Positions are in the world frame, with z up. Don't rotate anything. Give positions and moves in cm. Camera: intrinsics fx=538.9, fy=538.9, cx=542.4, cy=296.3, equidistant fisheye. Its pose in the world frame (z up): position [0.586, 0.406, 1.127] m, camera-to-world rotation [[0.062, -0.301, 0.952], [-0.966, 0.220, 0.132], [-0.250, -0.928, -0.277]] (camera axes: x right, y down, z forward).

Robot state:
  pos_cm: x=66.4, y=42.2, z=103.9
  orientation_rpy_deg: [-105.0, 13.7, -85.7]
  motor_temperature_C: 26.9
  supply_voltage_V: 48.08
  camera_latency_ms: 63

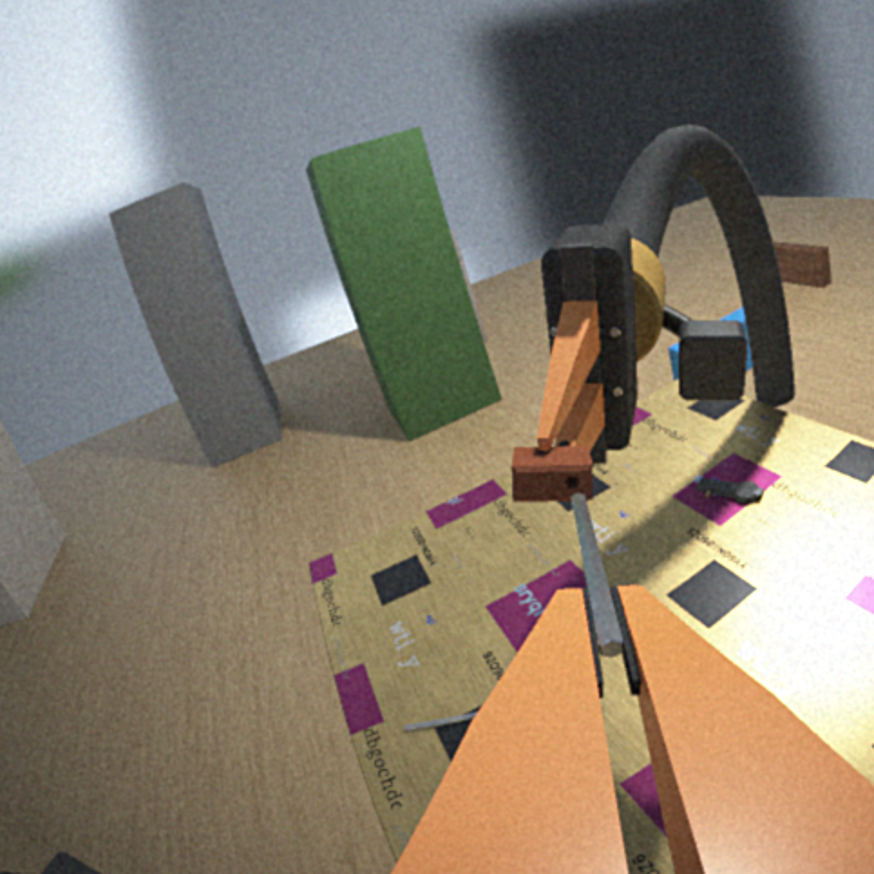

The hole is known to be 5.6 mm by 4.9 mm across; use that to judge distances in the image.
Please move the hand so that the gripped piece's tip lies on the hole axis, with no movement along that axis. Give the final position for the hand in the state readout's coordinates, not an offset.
x=66.3, y=42.3, z=103.5
